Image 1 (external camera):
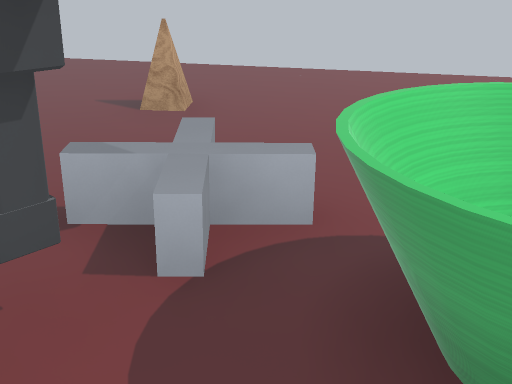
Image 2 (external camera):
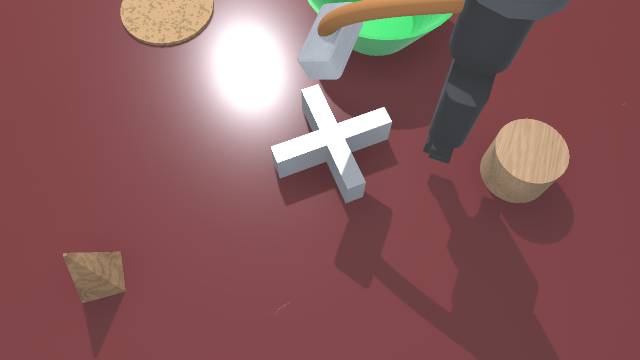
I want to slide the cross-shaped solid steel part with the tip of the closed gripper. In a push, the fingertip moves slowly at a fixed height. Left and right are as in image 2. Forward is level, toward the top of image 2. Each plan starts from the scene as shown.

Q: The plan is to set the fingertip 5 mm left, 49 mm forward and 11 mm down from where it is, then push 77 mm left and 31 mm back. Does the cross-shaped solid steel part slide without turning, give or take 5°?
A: Yes.

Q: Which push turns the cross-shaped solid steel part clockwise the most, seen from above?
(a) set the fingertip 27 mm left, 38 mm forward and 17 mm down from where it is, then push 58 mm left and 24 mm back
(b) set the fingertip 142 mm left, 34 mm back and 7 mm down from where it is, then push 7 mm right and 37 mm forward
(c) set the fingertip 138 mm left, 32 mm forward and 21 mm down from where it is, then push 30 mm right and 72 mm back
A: (b)

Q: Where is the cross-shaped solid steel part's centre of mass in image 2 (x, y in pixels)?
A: [331, 142]

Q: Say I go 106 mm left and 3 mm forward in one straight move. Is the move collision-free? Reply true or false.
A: false

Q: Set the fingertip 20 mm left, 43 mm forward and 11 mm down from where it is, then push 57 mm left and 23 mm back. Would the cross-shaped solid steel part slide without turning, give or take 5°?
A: Yes.

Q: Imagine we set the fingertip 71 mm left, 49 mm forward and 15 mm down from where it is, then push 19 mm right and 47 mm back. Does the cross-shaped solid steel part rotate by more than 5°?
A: Yes
